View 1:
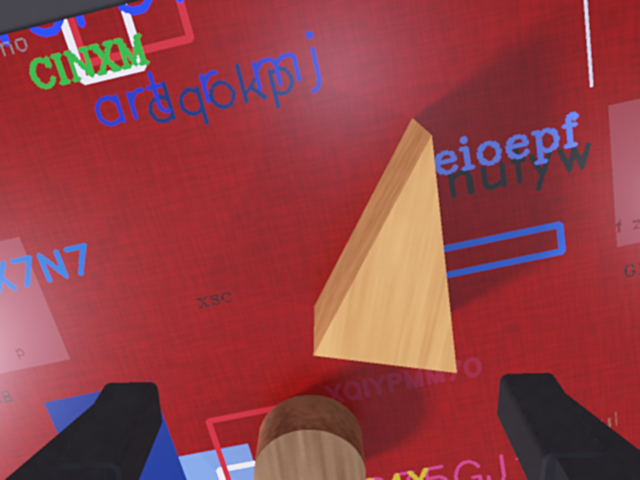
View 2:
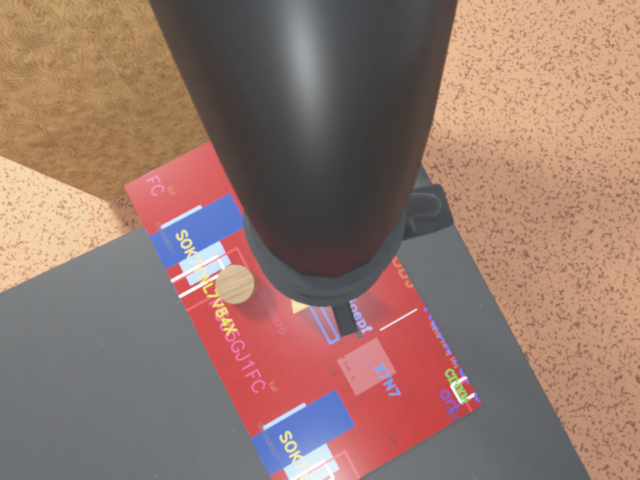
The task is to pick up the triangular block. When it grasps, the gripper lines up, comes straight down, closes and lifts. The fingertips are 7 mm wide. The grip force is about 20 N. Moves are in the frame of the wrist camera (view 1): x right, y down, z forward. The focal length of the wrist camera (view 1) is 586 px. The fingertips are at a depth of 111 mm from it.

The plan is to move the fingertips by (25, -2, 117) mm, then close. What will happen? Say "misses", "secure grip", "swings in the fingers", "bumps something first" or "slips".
secure grip
